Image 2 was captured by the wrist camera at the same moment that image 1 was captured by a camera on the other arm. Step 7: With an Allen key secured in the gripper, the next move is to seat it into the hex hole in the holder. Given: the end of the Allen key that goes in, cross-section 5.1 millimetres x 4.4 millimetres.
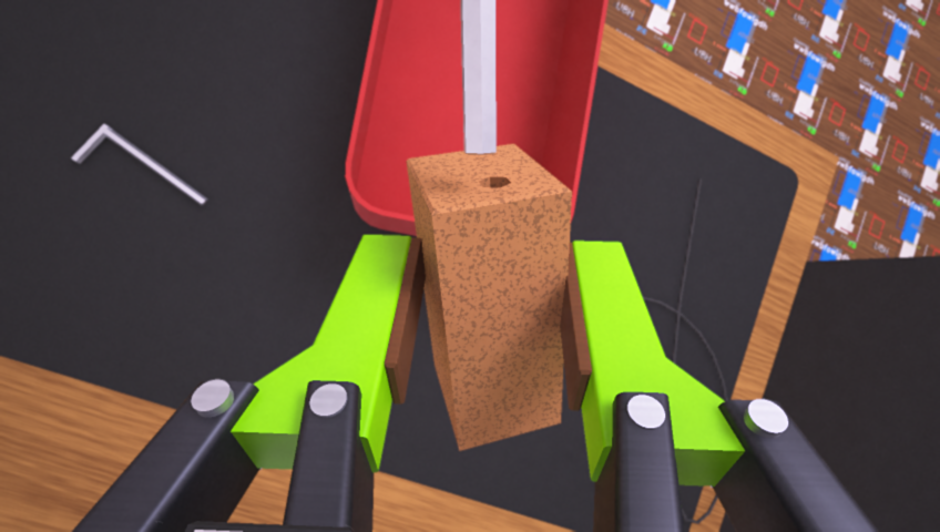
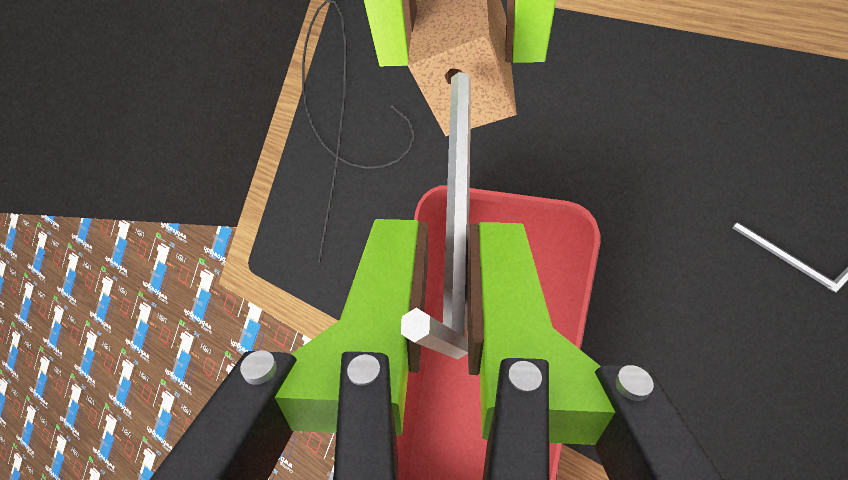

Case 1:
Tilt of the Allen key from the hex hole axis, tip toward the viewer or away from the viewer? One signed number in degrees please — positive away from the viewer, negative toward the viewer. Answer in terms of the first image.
-13.4
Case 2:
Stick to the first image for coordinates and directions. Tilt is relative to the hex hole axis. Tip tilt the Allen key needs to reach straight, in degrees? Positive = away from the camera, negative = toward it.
+13.4°
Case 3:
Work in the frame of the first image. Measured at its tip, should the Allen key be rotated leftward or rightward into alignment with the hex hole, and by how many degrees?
Rightward, 2.2°
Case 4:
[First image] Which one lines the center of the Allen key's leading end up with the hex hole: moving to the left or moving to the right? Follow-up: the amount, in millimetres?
2 mm right
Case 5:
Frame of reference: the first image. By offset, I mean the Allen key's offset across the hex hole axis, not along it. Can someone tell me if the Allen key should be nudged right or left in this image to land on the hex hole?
It should be nudged right.
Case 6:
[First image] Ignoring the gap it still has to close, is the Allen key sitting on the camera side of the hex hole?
Yes
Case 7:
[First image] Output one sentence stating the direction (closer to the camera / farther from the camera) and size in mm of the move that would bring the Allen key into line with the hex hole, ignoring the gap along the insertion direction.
Move it 4 mm farther from the camera.
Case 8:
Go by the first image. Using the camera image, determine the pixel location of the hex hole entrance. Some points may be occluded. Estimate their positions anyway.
x=494, y=182
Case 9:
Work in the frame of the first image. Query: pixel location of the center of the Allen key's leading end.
x=479, y=154
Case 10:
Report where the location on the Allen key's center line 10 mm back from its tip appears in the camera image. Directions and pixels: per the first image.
x=478, y=82
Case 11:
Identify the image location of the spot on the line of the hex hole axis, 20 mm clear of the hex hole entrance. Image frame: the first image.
x=489, y=48
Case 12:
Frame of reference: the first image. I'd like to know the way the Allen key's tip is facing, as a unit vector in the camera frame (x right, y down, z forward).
[0.01, 0.95, 0.31]
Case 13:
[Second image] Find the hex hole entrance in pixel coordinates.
x=454, y=76
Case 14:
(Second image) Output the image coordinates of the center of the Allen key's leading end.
x=461, y=78
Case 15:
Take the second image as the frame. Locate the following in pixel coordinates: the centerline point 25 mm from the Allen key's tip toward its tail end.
x=459, y=166
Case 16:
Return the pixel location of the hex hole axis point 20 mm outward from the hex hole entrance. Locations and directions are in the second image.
x=453, y=128
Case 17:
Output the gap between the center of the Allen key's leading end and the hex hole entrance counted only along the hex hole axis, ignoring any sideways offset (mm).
6
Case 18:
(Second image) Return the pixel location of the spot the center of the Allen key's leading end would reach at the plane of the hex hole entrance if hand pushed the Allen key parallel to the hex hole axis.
x=461, y=64
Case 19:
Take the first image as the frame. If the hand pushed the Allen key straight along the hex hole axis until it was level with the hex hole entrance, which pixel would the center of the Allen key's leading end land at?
x=481, y=191
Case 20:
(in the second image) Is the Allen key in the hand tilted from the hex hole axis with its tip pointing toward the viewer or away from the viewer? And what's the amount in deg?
13.5 degrees toward
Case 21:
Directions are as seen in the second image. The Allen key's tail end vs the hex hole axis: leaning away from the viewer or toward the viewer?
away
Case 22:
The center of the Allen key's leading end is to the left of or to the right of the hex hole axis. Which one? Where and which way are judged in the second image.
right
